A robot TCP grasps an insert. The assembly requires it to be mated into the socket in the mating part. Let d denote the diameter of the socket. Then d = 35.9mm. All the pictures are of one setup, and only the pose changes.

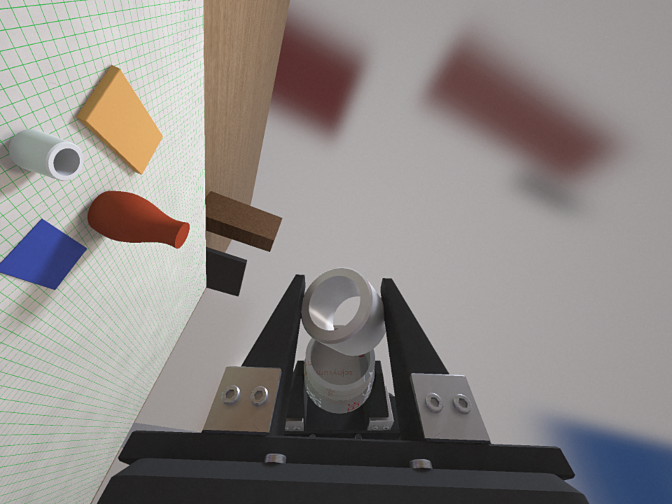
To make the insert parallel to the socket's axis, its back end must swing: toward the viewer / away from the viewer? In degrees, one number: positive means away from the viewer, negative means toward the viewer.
+24

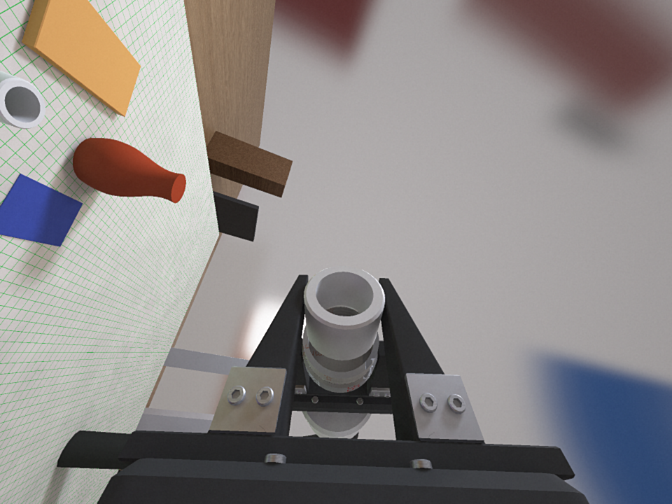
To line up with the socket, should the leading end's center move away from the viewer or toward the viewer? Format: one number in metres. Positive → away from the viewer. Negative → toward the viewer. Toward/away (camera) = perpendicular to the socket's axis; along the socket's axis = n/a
+0.0001
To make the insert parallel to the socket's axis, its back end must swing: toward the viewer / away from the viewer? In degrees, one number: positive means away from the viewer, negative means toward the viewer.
-9

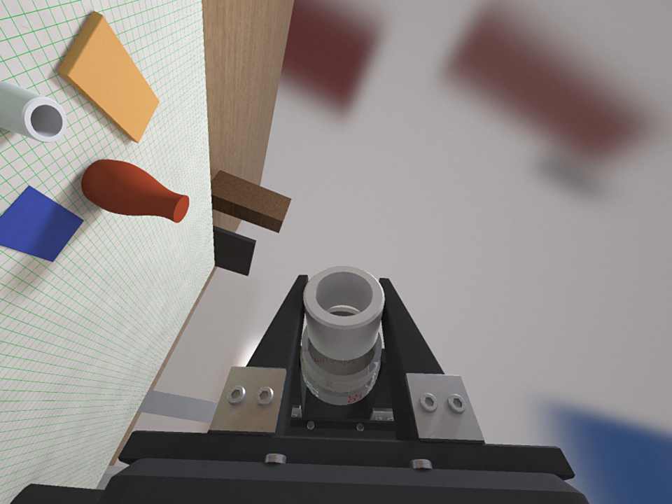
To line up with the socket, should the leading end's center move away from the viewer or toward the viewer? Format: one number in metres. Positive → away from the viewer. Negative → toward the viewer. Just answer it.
-0.0022

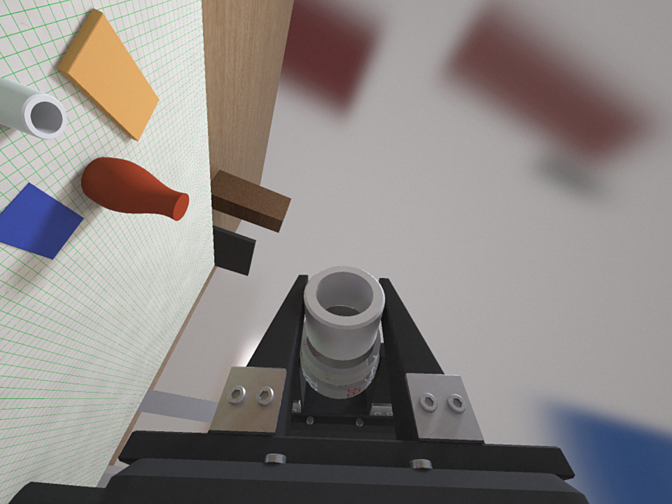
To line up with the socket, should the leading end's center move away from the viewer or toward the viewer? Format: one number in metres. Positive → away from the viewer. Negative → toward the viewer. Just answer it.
0.0000
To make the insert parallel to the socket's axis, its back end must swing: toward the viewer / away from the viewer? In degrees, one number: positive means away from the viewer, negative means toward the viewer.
0
